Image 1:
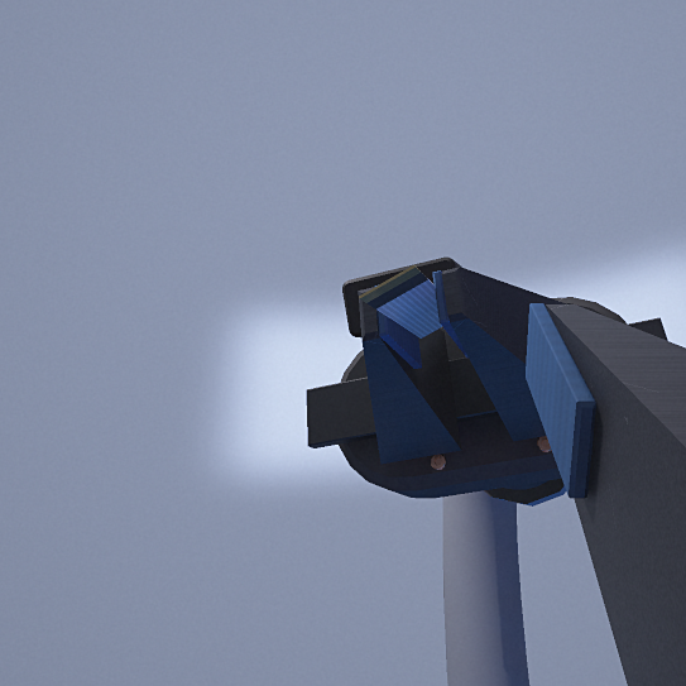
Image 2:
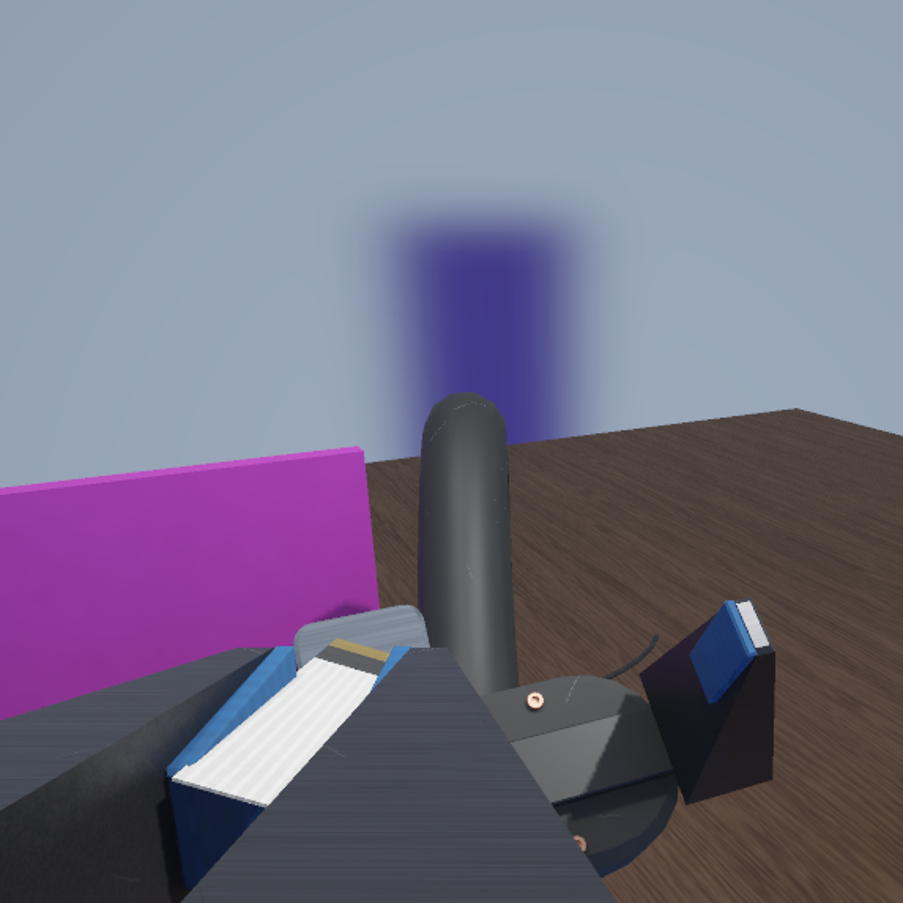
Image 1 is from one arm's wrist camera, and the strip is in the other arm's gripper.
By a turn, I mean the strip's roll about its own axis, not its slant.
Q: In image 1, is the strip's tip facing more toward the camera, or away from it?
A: toward
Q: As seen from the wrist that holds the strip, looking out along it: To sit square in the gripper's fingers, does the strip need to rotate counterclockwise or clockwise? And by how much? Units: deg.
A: counterclockwise, 17.1°
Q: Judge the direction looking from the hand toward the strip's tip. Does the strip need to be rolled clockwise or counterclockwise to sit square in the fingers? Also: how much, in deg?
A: counterclockwise, 17.1°
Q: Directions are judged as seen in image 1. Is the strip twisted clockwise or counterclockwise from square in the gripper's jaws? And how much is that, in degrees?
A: counterclockwise, 17.1°
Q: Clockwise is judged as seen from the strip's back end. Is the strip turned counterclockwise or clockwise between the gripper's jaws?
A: clockwise
